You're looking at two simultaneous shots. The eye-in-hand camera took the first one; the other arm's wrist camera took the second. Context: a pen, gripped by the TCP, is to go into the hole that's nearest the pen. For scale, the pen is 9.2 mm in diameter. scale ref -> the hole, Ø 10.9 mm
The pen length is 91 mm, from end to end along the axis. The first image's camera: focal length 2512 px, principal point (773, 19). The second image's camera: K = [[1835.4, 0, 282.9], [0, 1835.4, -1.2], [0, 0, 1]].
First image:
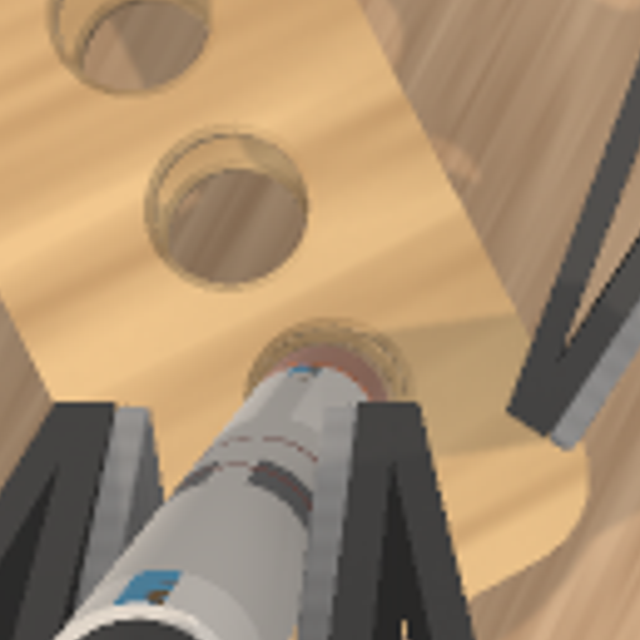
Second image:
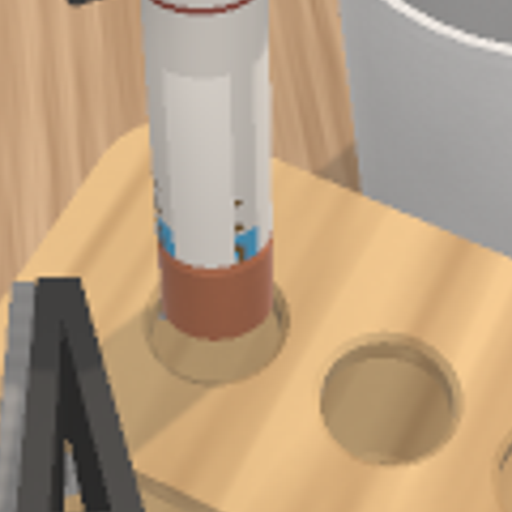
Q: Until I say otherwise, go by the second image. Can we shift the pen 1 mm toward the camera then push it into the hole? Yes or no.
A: No. Swing the pen's tail end 13 degrees toward the camera, pivoting on its leading end. Then make that move, and slide it straight in.

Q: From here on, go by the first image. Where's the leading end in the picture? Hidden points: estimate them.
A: (323, 408)

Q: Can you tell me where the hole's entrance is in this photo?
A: (330, 402)

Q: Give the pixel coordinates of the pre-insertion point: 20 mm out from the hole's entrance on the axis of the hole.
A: (335, 394)

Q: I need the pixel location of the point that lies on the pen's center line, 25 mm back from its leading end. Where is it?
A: (277, 484)

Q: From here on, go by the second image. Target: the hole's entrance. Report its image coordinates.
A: (216, 319)

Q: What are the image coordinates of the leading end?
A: (217, 307)

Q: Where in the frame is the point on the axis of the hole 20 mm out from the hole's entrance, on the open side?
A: (211, 182)

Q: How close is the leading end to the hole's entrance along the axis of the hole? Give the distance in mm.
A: 1 mm

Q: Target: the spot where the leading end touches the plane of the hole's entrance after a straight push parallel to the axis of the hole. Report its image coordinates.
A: (218, 313)

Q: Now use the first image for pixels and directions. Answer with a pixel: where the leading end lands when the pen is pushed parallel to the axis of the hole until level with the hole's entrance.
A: (323, 409)

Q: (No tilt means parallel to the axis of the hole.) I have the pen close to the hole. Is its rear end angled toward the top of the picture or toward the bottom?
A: Bottom

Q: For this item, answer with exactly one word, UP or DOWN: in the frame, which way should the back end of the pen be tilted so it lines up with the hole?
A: UP
